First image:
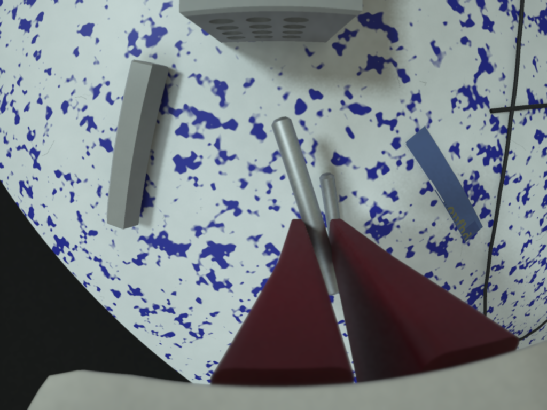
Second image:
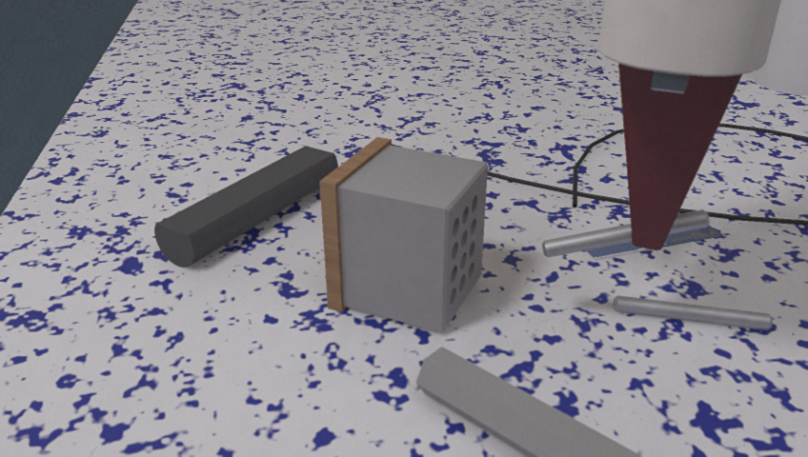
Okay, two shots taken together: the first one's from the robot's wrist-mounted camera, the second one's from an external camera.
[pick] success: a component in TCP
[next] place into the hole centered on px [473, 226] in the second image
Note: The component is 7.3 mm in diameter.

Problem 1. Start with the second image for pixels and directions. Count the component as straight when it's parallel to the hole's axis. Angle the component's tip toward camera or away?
away

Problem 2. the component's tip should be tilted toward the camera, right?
no

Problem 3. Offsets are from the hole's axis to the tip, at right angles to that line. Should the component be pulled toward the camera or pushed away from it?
pushed

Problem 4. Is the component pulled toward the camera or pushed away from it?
pulled

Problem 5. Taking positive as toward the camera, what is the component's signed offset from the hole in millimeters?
+4 mm

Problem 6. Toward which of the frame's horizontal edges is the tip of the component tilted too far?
Toward the bottom edge

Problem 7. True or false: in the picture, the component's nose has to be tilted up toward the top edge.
True

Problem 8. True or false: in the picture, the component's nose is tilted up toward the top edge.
False

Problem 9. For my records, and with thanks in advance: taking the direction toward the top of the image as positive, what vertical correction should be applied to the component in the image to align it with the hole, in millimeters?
+3 mm

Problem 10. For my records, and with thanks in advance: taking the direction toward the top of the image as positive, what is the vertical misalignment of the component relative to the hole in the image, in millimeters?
-3 mm
